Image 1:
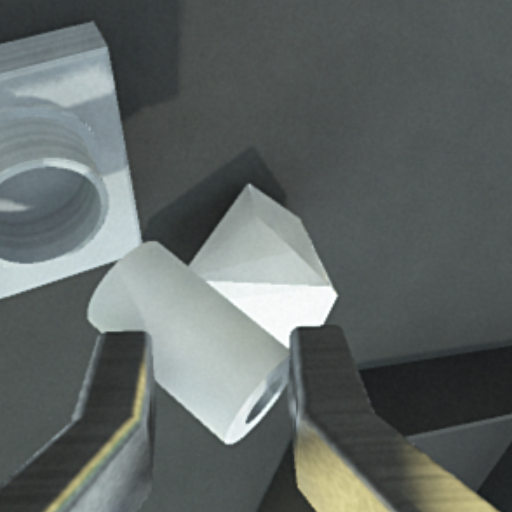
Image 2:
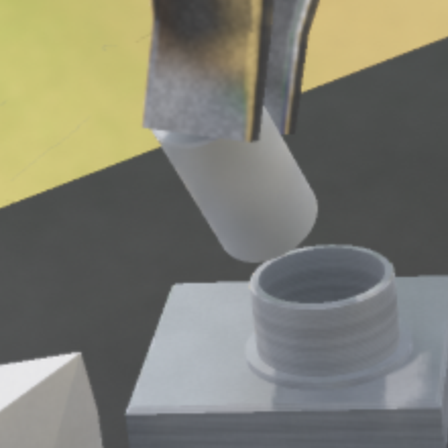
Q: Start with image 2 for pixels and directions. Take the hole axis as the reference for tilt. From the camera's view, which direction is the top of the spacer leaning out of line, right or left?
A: Left

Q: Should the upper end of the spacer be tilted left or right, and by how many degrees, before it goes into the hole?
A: Right, 16.5 degrees

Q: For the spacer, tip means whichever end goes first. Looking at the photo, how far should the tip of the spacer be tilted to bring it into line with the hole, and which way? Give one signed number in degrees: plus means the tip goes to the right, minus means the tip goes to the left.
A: -16.5°

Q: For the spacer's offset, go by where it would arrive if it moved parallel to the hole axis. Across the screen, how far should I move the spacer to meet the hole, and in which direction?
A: 7.8 mm to the right

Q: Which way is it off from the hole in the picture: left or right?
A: Left

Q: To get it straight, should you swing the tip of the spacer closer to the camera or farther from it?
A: closer

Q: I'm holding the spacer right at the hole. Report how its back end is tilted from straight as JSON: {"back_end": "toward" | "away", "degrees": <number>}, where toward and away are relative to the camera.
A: {"back_end": "toward", "degrees": 24.6}

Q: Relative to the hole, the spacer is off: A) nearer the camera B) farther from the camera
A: A

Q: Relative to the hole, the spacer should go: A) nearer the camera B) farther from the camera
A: B

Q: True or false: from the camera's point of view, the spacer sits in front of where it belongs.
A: True
